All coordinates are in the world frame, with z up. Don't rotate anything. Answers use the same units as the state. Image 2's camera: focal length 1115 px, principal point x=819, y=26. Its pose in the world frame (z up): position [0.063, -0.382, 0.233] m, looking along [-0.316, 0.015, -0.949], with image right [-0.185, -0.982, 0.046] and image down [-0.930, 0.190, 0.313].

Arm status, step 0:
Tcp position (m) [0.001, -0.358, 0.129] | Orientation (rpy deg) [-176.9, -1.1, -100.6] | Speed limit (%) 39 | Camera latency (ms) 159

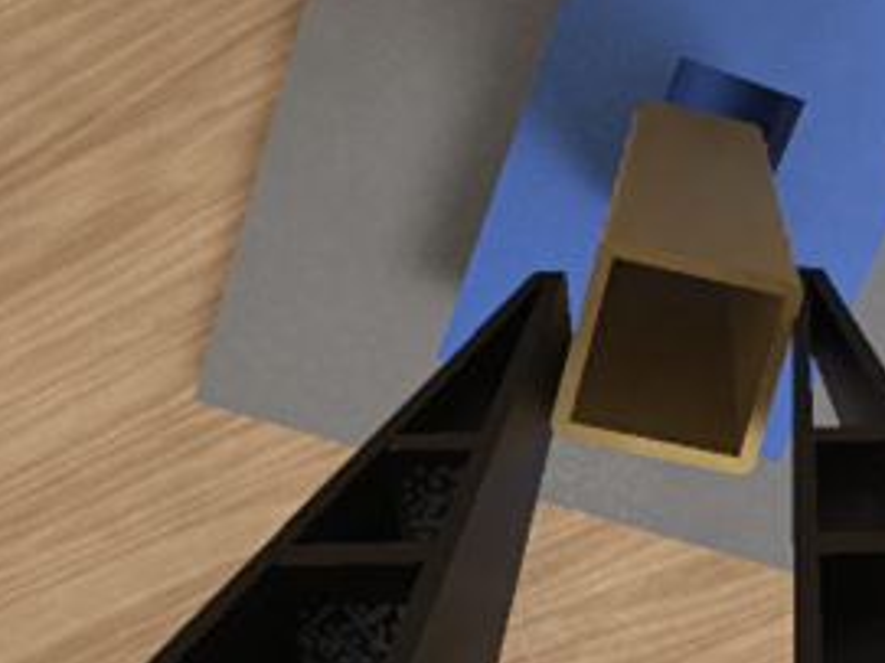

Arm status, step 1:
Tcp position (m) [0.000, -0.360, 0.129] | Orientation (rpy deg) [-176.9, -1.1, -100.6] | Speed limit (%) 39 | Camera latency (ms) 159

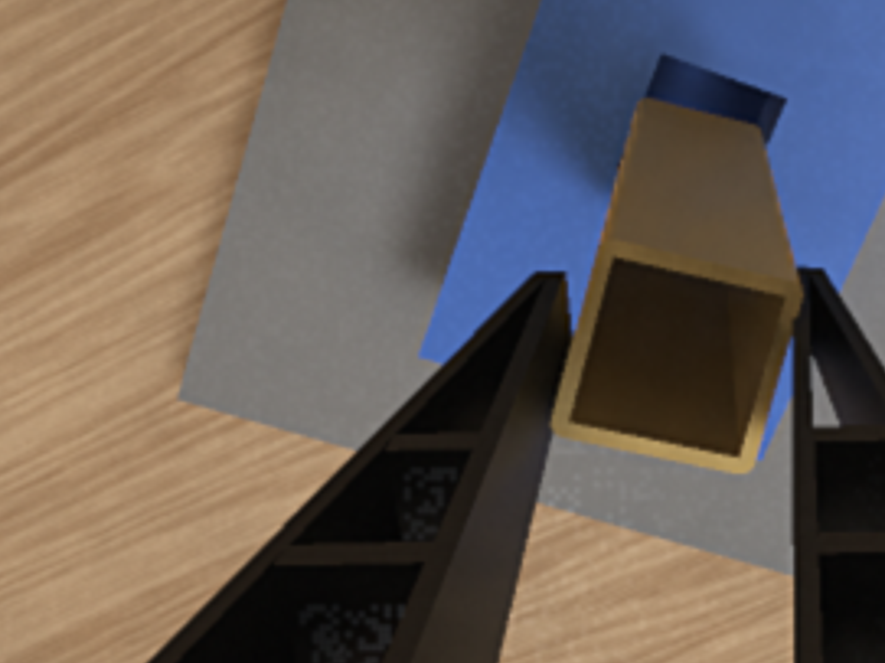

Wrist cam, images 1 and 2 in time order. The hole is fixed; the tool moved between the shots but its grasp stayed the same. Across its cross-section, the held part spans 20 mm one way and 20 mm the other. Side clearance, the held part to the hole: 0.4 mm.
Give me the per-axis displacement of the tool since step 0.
[-0.001, -0.002, 0.000]
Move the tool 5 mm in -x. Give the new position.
[-0.005, -0.360, 0.129]
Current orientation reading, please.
[-176.9, -1.1, -100.6]
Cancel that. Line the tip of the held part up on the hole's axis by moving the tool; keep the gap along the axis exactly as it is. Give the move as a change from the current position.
[0.005, -0.003, 0.000]
